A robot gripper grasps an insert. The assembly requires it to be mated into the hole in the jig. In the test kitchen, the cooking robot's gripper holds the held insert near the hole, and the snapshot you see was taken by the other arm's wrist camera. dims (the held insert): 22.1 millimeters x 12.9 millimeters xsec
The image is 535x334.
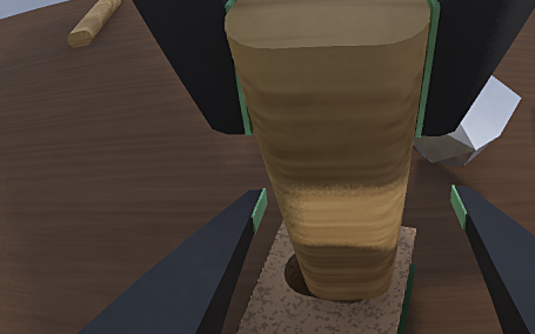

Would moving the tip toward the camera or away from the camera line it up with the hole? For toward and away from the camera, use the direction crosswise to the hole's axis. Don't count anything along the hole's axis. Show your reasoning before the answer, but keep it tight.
Tip at (348, 275), hole at (330, 274)
Gap along the axis ≈ 1.6 mm
Pushed straight in, it lands at (348, 278)
Its miss has a component of 5.7 px toward the camera
Scale that way ≈ 3.3 px/mm
Offset = 5.7 / 3.3 = 1.7 mm
Answer: away
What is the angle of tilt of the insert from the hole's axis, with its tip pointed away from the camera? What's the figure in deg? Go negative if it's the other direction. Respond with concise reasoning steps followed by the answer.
Tip at (348, 275)
50 mm back along its center line: (337, 155)
If it were straight, that would be at (343, 112)
The difference has a component of 38.1 px toward the camera
At about 3.96 px/mm, that's 38.1 / 3.96 = 9.6 mm
Its top leans asin(9.6 / 50) = 11° that way, so its tip points away from the camera
Answer: 11
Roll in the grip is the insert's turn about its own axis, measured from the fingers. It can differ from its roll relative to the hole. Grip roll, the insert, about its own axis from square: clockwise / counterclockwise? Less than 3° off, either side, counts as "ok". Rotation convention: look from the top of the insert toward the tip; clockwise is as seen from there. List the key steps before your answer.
Across its tip, its midline runs from (305, 275) to (392, 274)
Square in the fingers, that would run from (305, 275) to (392, 274)
So it's rolled about 0°
Answer: ok
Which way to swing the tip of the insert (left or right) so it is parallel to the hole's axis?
left
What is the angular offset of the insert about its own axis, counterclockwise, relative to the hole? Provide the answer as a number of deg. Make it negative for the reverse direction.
14
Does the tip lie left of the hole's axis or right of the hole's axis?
right
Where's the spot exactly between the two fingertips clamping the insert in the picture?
(333, 123)
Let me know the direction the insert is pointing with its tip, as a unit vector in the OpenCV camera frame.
[0.00, 0.53, 0.85]
